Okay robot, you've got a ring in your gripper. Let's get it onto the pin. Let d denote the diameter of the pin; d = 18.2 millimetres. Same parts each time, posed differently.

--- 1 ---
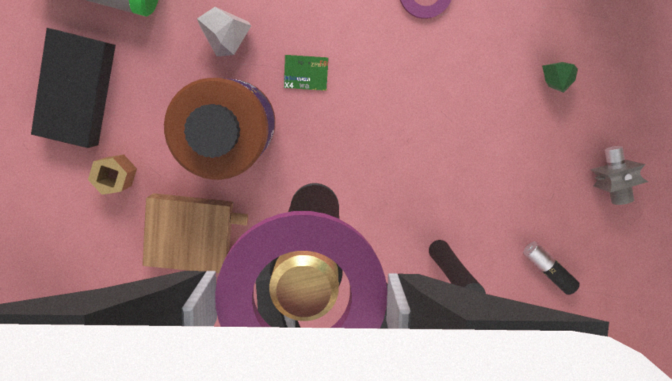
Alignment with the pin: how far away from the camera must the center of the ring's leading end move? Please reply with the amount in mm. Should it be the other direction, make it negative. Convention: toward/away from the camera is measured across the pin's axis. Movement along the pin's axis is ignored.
3.8
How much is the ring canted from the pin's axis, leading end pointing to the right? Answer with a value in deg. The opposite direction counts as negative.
-3
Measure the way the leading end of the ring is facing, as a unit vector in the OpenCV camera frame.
[-0.07, -0.18, 0.98]

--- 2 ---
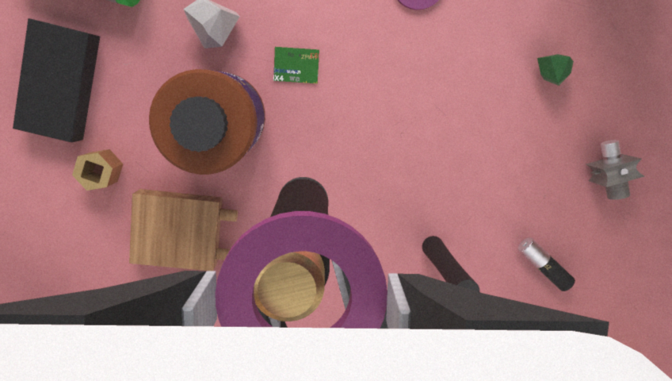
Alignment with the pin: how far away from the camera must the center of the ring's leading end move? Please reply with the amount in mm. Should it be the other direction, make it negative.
1.0
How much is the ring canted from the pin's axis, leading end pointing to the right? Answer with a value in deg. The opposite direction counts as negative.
-2
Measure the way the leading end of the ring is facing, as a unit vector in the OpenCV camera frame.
[-0.06, -0.20, 0.98]

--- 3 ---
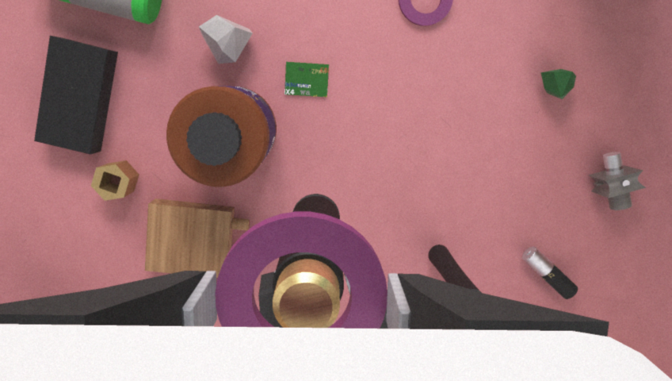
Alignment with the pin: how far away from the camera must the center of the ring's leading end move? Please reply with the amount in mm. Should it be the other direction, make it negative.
9.5
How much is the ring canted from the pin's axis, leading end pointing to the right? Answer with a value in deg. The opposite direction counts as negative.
-3
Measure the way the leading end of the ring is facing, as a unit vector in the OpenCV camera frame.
[-0.05, -0.24, 0.97]

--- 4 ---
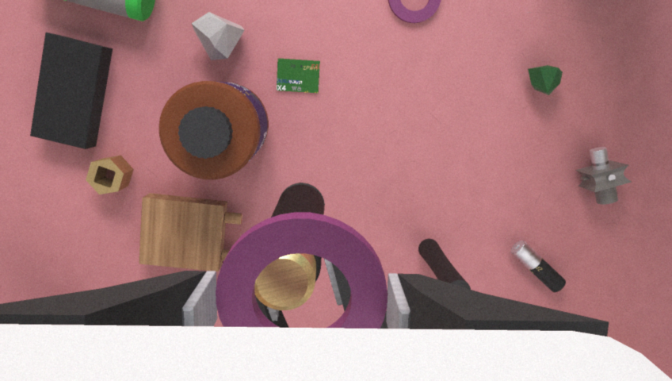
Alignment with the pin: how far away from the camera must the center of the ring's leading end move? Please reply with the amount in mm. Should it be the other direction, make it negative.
6.9
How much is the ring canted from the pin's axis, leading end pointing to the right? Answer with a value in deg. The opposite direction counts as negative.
-1
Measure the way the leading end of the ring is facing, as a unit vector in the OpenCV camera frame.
[-0.01, -0.29, 0.96]

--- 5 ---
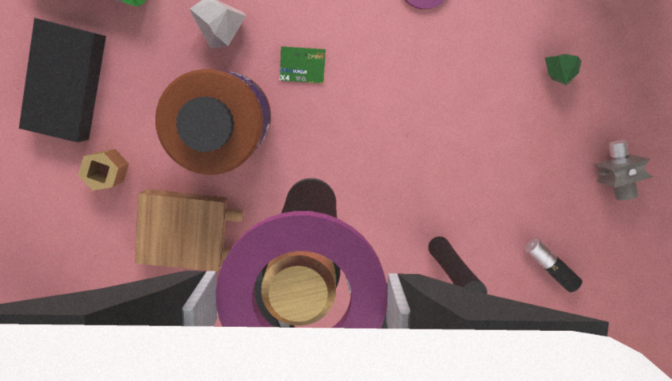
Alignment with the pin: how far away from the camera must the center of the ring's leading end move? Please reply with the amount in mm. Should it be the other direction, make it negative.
0.9
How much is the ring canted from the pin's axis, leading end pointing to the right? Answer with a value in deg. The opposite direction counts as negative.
0
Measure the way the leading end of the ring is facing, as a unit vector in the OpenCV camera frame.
[-0.01, -0.19, 0.98]

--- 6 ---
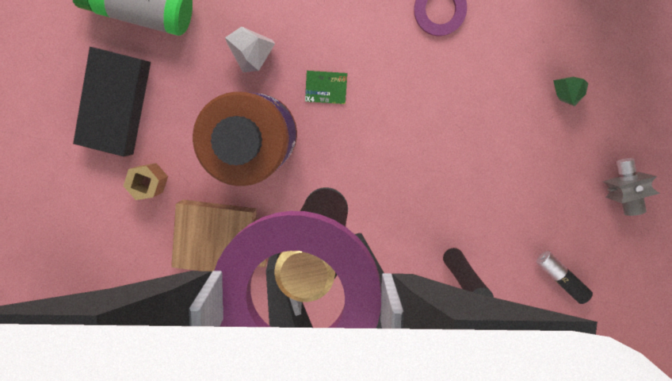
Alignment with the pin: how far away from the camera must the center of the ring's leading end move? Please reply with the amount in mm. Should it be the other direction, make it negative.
6.3
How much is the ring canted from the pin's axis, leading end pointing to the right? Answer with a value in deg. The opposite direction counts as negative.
1
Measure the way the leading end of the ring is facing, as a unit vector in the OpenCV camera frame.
[0.08, -0.19, 0.98]

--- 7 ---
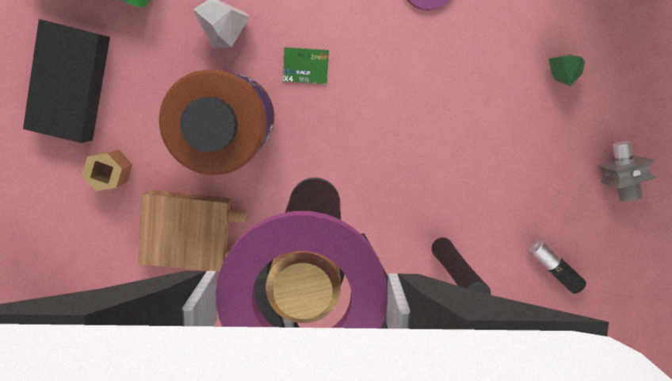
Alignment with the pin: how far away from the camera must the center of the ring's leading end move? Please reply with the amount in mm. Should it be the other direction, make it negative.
0.0
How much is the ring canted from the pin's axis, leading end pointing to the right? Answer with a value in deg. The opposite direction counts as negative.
0
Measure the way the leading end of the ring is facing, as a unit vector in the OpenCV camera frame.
[-0.01, -0.19, 0.98]

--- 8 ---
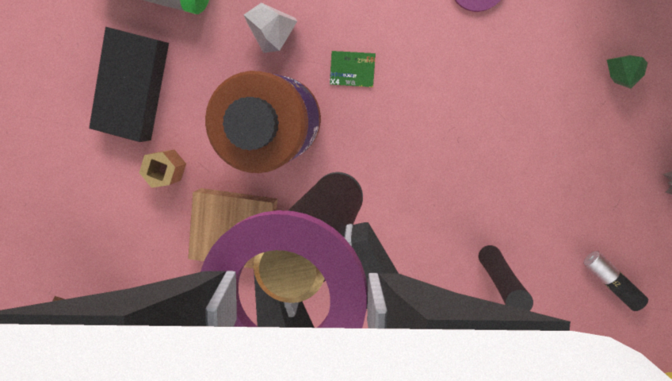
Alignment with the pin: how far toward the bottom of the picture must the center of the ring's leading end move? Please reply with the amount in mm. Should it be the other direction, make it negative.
-4.4
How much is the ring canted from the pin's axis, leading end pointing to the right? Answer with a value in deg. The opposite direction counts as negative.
0
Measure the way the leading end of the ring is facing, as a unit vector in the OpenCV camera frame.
[0.13, -0.17, 0.98]
